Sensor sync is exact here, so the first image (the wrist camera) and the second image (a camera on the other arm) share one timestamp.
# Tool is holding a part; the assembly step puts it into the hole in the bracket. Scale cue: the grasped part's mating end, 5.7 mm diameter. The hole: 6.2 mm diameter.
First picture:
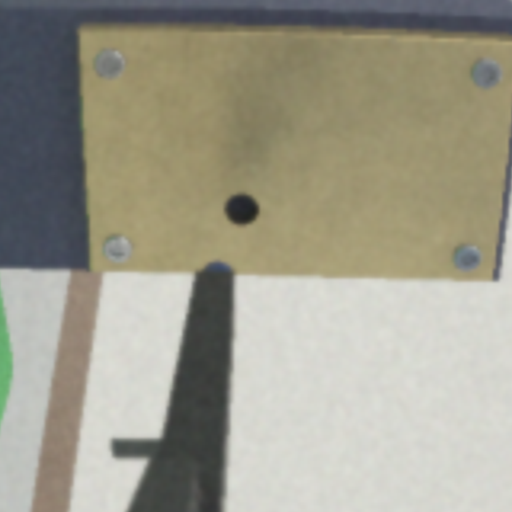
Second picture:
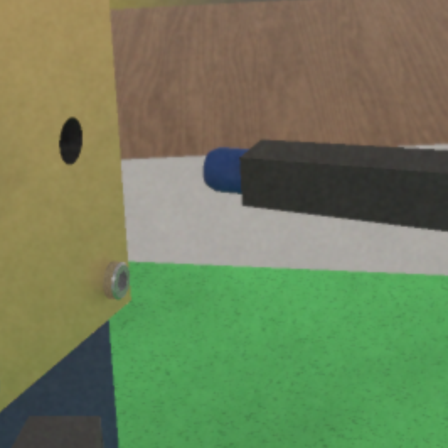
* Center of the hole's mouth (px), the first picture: [241, 209]
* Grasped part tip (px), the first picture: [217, 273]
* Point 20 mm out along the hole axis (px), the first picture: [237, 261]
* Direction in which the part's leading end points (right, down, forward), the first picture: [0.05, -0.45, 0.89]
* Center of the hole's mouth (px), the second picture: [71, 141]
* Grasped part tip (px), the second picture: [210, 168]
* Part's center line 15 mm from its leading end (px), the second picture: [322, 178]
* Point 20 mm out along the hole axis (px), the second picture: [213, 153]
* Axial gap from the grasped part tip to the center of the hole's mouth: 18 mm
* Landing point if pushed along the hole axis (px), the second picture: [85, 157]
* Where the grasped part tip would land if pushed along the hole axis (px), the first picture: [223, 226]
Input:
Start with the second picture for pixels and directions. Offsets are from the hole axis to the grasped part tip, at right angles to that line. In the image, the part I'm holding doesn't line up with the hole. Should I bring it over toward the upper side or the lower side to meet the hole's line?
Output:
upper
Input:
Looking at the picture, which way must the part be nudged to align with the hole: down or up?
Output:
Up
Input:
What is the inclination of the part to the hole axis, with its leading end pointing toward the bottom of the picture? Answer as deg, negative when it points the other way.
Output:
0
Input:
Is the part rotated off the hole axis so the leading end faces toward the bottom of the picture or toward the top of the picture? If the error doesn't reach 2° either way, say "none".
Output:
none
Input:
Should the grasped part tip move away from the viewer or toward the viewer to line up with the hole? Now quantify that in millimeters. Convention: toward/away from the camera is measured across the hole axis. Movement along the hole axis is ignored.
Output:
4 mm toward
